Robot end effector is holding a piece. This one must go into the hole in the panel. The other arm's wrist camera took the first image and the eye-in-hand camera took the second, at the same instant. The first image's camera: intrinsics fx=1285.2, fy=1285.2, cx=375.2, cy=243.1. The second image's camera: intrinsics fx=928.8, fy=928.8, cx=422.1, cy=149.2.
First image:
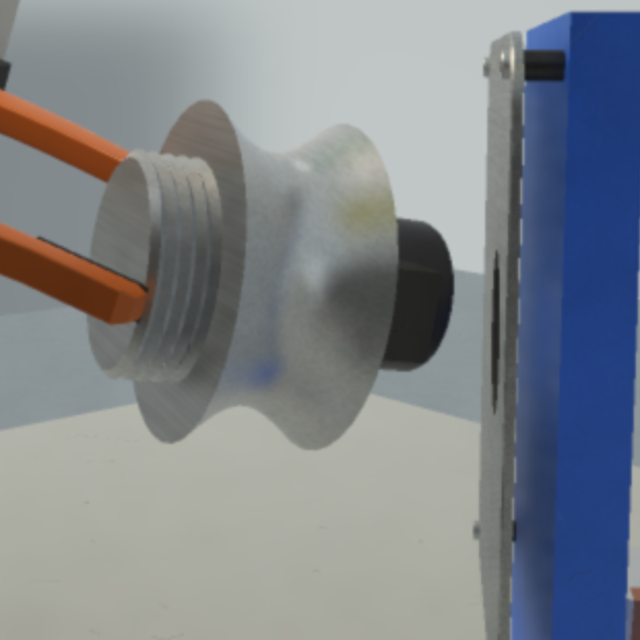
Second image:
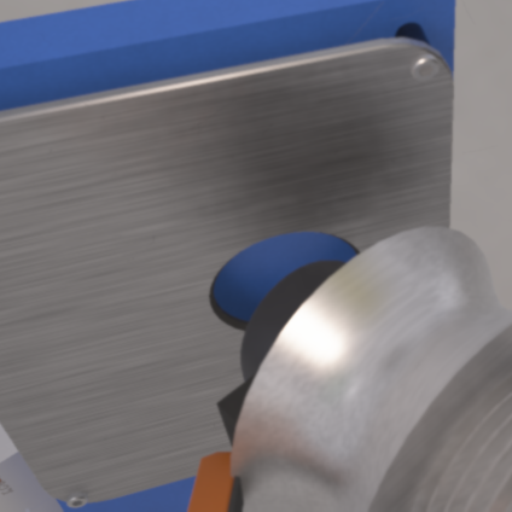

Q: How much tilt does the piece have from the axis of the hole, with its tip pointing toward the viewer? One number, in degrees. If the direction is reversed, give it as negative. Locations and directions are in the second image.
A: -9
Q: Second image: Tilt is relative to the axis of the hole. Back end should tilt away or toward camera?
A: away
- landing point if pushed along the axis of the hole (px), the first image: (496, 297)
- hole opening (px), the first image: (495, 332)
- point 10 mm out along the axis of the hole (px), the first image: (441, 331)
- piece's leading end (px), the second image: (301, 327)
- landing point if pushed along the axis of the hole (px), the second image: (286, 264)
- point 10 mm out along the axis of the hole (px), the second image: (299, 326)
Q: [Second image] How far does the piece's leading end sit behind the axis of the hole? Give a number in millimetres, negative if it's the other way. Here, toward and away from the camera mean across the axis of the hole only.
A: -6.4
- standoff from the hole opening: 14.6 mm
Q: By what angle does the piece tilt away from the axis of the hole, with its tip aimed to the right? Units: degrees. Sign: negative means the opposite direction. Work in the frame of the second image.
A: -29
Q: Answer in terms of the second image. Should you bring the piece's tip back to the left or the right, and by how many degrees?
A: The right, 29°
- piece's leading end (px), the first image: (416, 296)
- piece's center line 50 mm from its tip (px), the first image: (156, 267)
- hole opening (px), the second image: (289, 285)
